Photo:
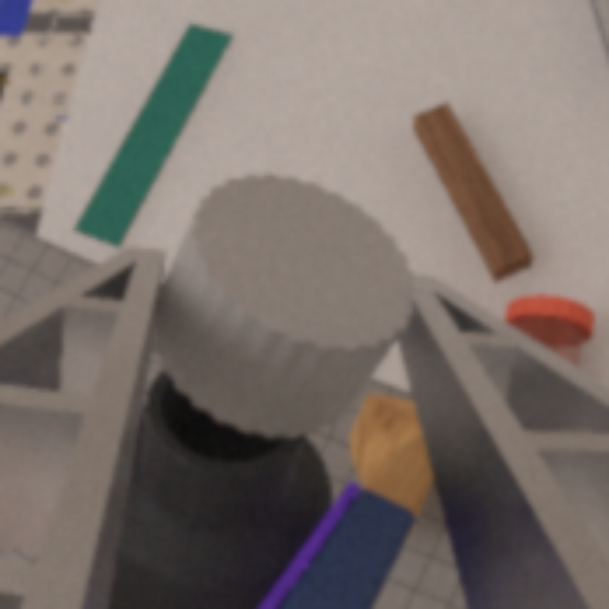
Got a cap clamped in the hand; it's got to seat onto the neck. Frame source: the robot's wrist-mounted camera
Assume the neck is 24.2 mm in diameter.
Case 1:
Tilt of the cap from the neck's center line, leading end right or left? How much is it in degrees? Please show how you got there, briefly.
Leading end at [257, 346]
10 mm back along its center line: [283, 299]
If it were straight, that would be at [266, 297]
The difference has a component of 16.6 px right
At about 7.52 px/mm, that's 16.6 / 7.52 = 2.2 mm
Its back end leans asin(2.2 / 10) = 13° that way, so its leading end points left
=> left, 13 deg
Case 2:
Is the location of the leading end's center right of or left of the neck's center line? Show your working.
Leading end at [257, 346], neck at [227, 407]
Gap along the axis ≈ 13.1 mm
Pushed straight on, it lands at [245, 403]
Its miss has a component of 16.9 px right
Scale that way ≈ 6.79 px/mm
Offset = 16.9 / 6.79 = 2.5 mm
=> right
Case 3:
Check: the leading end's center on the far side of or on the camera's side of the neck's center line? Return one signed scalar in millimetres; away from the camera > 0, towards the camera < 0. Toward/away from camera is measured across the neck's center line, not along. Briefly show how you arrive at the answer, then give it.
Leading end at [257, 346], neck at [227, 407]
Gap along the axis ≈ 13.1 mm
Pushed straight on, it lands at [245, 403]
Its miss has a component of 7.4 px away from the camera
Scale that way ≈ 5.23 px/mm
Offset = 7.4 / 5.23 = 1.4 mm
=> 1.4
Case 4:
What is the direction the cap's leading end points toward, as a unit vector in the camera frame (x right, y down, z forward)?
[-0.34, 0.78, 0.52]
